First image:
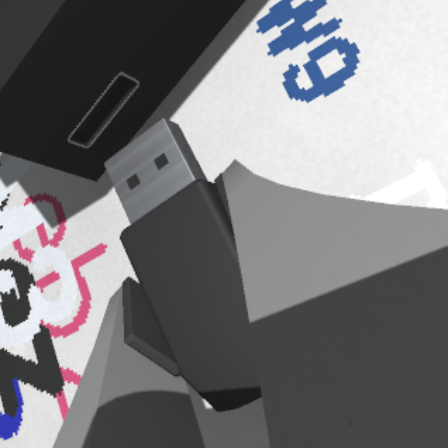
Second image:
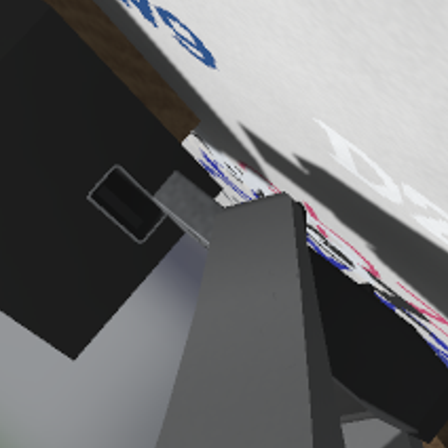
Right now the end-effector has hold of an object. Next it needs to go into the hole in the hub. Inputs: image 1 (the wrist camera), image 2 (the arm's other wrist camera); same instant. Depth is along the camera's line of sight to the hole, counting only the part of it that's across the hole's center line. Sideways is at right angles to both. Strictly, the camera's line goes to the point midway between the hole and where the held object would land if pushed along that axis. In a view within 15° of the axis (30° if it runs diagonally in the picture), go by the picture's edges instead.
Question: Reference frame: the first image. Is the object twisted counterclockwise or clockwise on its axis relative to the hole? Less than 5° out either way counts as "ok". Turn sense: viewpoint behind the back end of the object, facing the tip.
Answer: ok
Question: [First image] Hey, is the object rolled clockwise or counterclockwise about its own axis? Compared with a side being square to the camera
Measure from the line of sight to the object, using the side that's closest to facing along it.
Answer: counterclockwise
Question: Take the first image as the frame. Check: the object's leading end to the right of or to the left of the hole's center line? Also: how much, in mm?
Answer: 0.8 mm right
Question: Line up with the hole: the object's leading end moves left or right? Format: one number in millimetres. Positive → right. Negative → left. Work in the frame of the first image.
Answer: -0.8
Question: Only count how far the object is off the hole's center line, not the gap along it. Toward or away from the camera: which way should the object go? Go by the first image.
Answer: Toward the camera
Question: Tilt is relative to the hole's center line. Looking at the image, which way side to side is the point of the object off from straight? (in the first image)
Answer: Right
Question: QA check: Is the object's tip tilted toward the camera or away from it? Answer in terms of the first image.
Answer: The tip is tilted 5° toward the camera.
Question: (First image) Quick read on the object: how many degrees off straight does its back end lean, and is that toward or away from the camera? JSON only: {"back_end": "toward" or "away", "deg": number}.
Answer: {"back_end": "away", "deg": 5}
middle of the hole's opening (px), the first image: (103, 111)
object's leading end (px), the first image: (140, 143)
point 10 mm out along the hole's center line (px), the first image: (141, 153)
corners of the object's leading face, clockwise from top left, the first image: (102, 163), (163, 116), (178, 123), (118, 168)
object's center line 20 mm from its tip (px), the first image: (196, 258)
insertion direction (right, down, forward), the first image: [-0.51, -0.67, 0.54]
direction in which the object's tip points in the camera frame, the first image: [-0.35, -0.84, 0.42]
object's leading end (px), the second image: (179, 200)
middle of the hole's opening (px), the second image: (128, 205)
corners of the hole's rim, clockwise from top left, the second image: (116, 165), (166, 213), (141, 242), (88, 196)
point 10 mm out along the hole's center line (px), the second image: (173, 243)
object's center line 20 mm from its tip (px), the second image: (300, 297)
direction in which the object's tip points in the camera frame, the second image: [-0.70, -0.49, 0.52]
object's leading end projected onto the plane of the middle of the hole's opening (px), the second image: (153, 179)
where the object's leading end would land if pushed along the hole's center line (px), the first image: (119, 120)
